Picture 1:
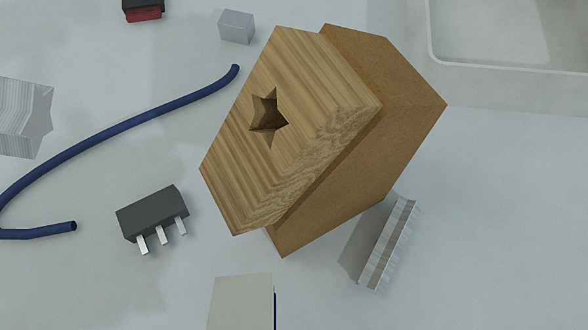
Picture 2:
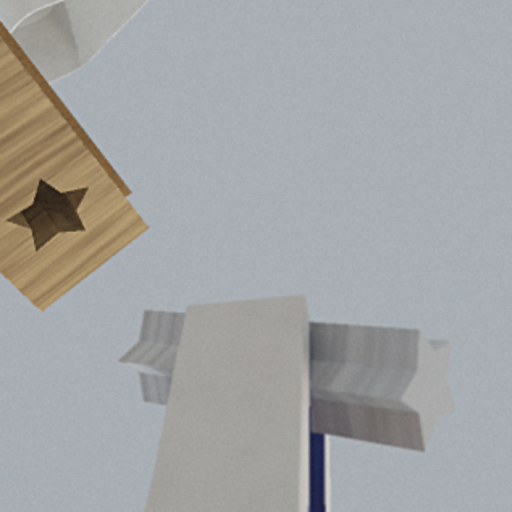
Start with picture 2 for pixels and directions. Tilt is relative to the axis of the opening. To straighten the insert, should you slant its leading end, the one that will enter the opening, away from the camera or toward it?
toward
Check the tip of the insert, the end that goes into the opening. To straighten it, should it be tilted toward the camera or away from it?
Toward the camera
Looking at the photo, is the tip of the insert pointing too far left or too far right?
It's pointing too far left.
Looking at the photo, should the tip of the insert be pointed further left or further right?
It should be pointed further right.
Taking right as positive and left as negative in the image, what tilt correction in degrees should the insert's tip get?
28°
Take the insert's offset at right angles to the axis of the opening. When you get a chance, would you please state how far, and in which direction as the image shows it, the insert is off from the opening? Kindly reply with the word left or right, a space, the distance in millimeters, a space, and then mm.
right 2.0 mm
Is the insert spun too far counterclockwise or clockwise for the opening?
Clockwise
